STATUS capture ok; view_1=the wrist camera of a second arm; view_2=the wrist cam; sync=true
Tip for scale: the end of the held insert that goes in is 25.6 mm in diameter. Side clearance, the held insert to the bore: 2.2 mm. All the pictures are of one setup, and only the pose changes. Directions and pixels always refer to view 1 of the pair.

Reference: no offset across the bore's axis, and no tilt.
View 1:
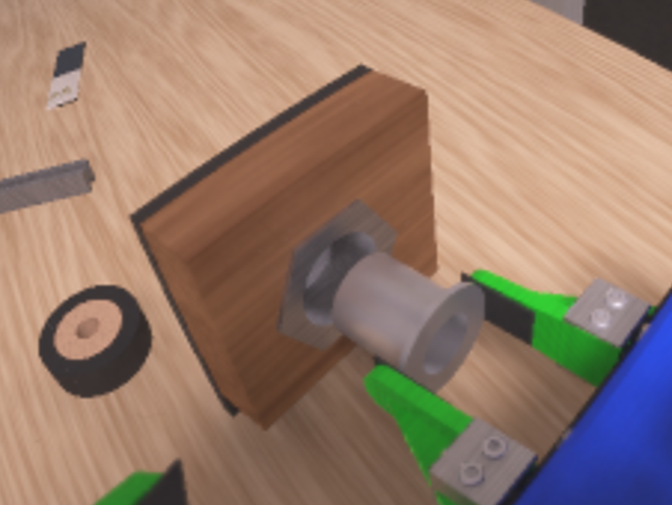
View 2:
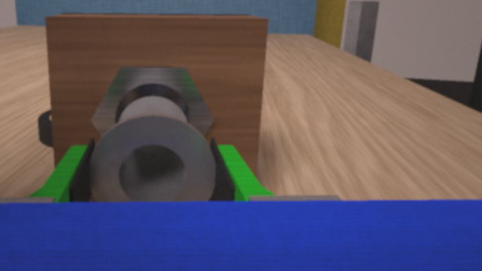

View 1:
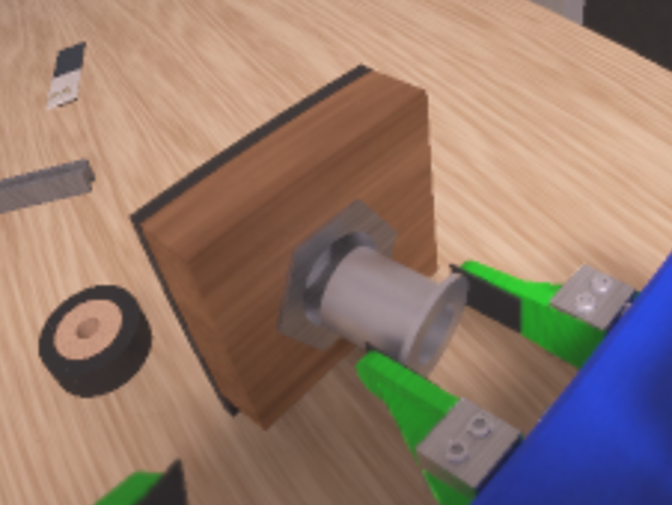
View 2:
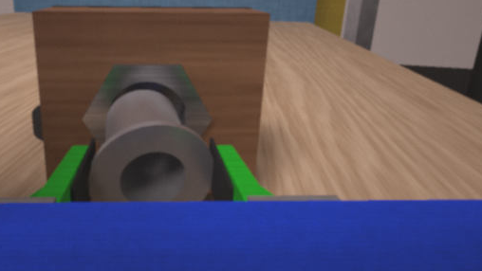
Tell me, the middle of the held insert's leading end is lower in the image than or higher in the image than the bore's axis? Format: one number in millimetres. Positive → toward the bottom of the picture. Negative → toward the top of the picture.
1.1
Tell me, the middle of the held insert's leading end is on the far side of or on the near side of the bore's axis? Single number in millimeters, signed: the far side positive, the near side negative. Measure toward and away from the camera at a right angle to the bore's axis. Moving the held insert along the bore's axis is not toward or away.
-2.0
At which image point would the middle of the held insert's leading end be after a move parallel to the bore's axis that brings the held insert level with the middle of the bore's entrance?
[336, 280]

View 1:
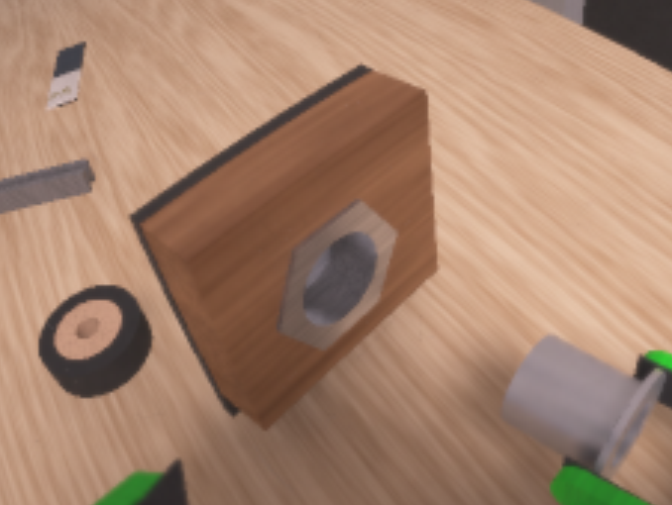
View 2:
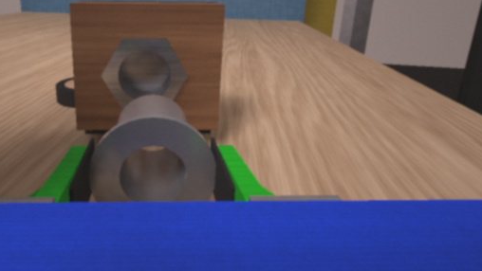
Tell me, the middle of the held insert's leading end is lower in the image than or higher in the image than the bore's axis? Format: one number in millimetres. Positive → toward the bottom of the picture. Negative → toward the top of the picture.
-3.5
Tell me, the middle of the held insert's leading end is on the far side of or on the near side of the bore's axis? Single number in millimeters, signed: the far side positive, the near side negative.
3.1
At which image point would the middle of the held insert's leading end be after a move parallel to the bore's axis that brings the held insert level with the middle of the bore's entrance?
[353, 272]

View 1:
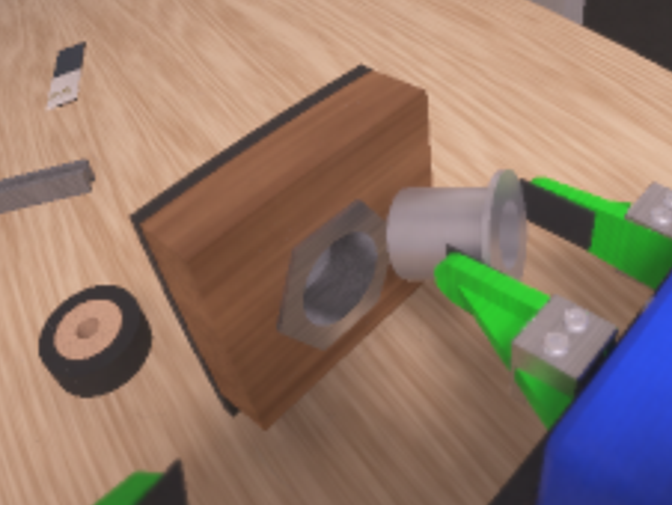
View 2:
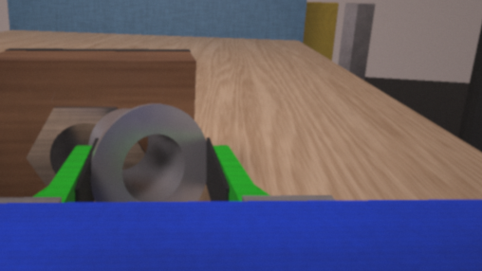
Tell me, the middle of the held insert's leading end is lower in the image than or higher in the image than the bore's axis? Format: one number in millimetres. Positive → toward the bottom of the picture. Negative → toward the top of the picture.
-20.5
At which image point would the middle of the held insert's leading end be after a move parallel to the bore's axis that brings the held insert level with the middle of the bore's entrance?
[375, 216]

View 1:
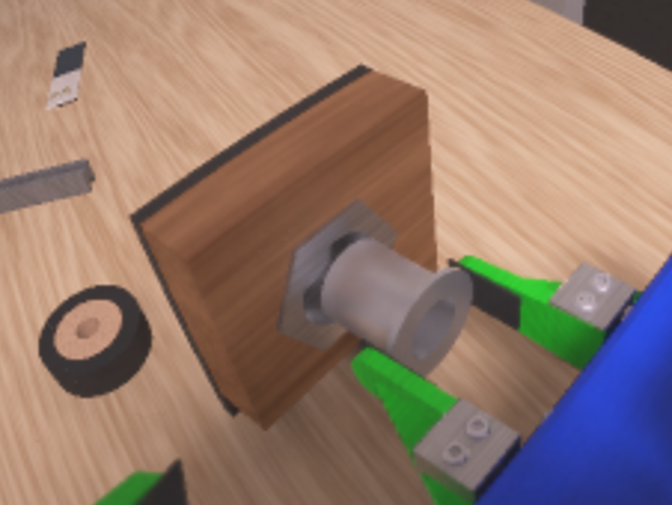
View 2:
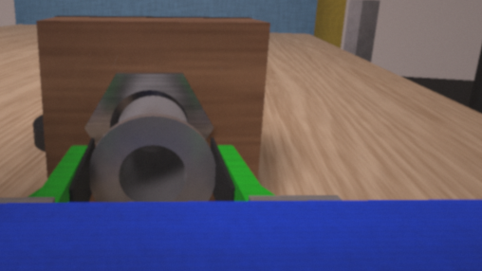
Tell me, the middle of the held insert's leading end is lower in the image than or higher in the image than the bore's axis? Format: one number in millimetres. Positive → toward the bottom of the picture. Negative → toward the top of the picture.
-1.7
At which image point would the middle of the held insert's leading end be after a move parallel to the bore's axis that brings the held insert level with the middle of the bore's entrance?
[343, 273]

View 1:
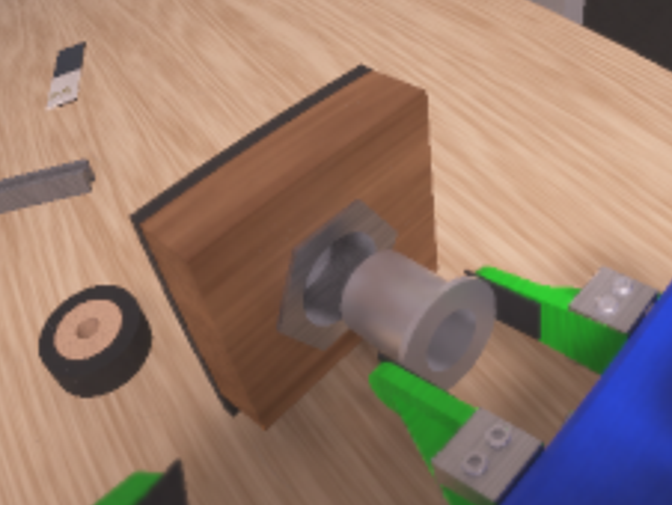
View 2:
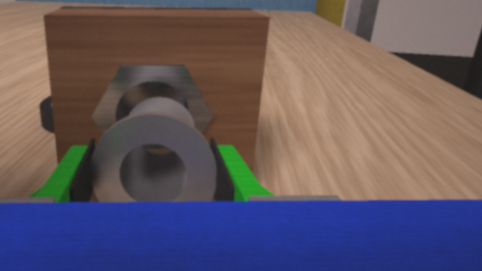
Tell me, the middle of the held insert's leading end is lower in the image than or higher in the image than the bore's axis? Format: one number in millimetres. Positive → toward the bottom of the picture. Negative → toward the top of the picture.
-2.2
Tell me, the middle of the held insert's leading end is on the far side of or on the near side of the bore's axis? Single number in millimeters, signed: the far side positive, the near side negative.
1.4
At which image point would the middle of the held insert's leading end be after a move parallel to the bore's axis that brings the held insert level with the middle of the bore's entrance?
[348, 274]
